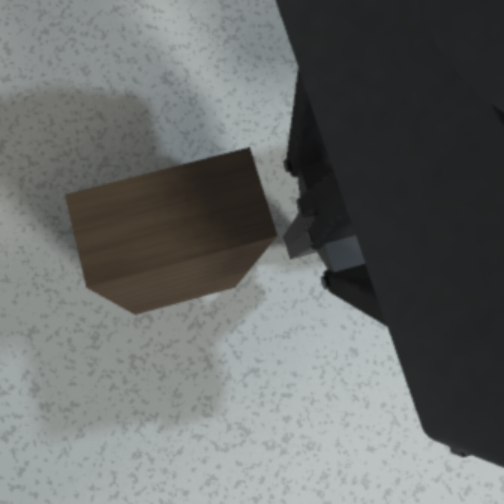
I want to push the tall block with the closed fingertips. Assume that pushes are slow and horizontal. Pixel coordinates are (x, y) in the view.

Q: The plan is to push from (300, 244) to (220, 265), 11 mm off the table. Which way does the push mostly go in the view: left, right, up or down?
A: left

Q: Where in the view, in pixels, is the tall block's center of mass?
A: (176, 255)

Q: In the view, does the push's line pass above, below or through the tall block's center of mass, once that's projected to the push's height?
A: Through it

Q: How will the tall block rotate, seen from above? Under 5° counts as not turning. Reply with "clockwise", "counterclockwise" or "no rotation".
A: no rotation
